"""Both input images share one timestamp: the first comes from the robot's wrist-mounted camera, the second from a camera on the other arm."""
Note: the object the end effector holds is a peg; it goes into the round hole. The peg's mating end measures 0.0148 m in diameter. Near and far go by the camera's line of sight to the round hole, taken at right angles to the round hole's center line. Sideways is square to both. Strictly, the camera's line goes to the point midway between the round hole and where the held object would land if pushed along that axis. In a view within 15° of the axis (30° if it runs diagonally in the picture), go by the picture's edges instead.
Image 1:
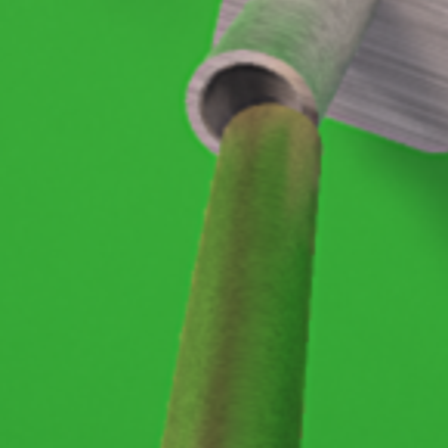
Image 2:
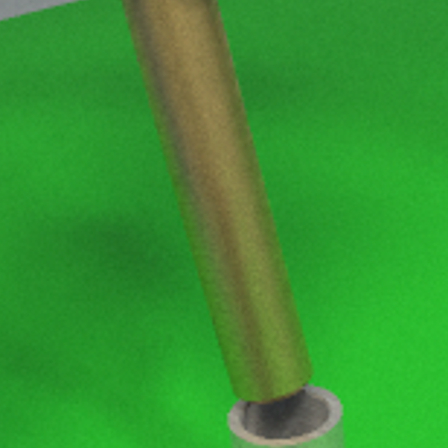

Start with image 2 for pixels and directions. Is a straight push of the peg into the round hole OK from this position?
Not yet. Swing the peg's back end 9° right and 7° closer to the camera, pivoting on its tip. Shift the peg 0.0012 m right and 0.0051 m closer to the camera. Then guide it straight in.
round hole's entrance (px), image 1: (251, 111)
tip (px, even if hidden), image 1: (272, 143)
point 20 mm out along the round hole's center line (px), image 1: (207, 184)
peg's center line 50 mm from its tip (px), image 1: (238, 388)
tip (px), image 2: (274, 387)
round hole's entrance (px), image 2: (284, 413)
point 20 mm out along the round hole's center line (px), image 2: (273, 310)
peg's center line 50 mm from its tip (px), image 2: (198, 112)
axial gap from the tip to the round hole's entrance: 0.0024 m
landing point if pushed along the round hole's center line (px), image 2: (276, 398)
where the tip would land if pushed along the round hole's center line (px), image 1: (276, 135)

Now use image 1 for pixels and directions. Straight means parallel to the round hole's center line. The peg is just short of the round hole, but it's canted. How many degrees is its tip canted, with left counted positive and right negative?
+11°
